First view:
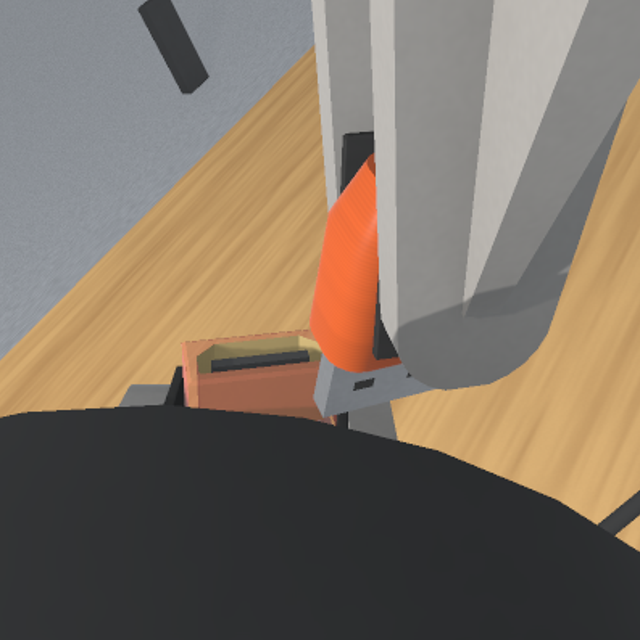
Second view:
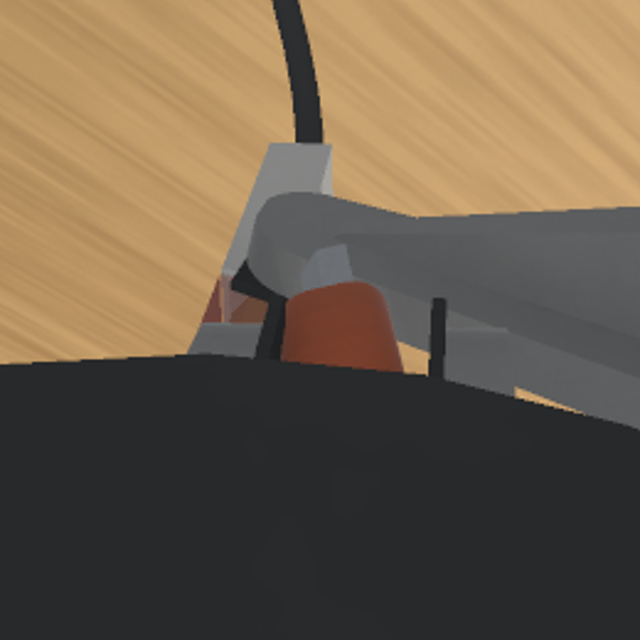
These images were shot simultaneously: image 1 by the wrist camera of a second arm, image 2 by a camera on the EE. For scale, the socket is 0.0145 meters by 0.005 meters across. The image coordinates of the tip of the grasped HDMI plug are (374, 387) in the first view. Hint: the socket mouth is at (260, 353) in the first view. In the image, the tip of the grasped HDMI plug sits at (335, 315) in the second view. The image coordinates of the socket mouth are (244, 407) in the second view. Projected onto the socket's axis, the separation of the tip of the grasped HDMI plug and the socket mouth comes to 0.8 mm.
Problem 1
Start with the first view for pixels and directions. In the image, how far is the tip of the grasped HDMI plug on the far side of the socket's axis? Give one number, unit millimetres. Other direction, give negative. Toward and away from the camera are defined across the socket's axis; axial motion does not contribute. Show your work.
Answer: The first view: tip at (374, 387), socket at (260, 353)
The second view: tip at (335, 315), socket at (244, 407)
Let g be the gap along the axis, d the offset away from the first view's camera, and s the offset to the right in the first view
s ≈ 12.7 mm
In the first view it looks -3.7 mm out along the axis: 0.78 g + 0.62 d - 0.05 s = -3.7
In the second view it looks 5.7 mm across the axis (right is positive): -1.0 d - 0.01 s = 5.7
Solving: g = 0.7 mm, d = -5.8 mm
=> -5.8
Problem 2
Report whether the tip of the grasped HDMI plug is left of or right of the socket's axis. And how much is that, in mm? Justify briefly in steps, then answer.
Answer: Tip at (374, 387), socket at (260, 353)
Gap along the axis ≈ 0.8 mm
Pushed straight in, it lands at (373, 393)
Its miss has a component of 114.9 px right
Scale that way ≈ 9.03 px/mm
Offset = 114.9 / 9.03 = 12.7 mm
=> 12.7 mm right
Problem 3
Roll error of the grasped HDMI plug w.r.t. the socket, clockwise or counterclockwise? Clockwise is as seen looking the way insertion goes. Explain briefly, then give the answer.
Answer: Across its tip, its midline runs from (314, 402) to (430, 373)
Matched to the socket, that would run from (310, 393) to (435, 382)
So it's rolled about 11° counterclockwise
=> Counterclockwise
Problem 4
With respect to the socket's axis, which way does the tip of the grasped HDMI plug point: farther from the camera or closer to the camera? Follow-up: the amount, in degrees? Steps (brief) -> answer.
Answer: If it were straight, the grasped HDMI plug would be seen about 50° from end-on
It's seen about 41° from end-on
Its tail end leans 50 - 41 = 9° closer to the camera, so its tip points farther from the camera
=> 9° farther
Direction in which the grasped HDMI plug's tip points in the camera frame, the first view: [-0.12, 0.75, 0.65]
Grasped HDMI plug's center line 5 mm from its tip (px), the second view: (340, 342)
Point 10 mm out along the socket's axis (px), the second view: (224, 474)
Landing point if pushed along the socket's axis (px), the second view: (336, 311)
